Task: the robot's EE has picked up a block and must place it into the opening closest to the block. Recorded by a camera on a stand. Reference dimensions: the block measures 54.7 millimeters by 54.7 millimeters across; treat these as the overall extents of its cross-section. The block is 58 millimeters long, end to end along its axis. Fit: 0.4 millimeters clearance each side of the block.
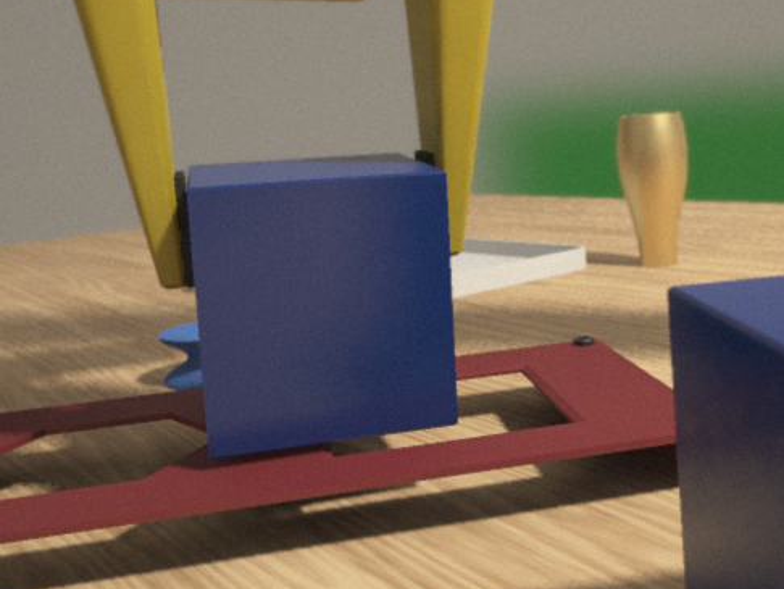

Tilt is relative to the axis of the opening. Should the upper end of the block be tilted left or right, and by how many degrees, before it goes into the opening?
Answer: Left, 1.7 degrees
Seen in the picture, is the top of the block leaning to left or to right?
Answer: right
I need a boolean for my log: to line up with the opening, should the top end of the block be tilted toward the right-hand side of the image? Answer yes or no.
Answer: no
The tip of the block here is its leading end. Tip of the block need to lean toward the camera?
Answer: Yes
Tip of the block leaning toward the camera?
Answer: No
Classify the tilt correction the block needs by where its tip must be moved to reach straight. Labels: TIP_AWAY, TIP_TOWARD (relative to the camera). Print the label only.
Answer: TIP_TOWARD
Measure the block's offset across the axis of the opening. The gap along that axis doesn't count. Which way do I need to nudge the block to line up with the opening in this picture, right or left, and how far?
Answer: Right, 28.2 mm
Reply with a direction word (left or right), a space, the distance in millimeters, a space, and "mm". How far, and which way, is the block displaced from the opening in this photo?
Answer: left 28.2 mm
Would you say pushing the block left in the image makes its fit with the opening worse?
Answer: Yes
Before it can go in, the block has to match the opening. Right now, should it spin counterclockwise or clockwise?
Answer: clockwise
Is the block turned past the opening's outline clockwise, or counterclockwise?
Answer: counterclockwise
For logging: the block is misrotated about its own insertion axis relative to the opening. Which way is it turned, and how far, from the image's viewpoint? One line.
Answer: counterclockwise 4.2 degrees
